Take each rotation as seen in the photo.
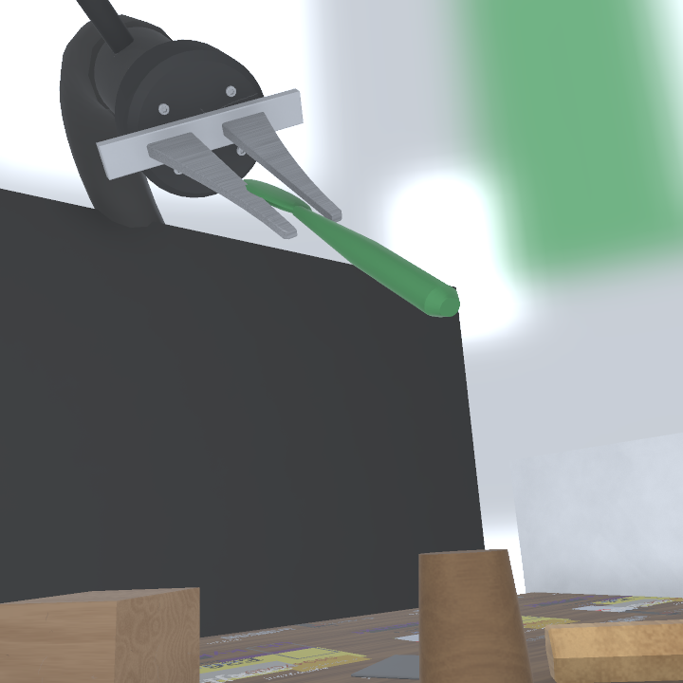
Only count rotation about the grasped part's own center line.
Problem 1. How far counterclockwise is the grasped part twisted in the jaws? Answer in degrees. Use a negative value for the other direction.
-30
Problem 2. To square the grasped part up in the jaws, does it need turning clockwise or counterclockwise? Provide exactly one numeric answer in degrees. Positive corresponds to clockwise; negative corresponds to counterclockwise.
-30
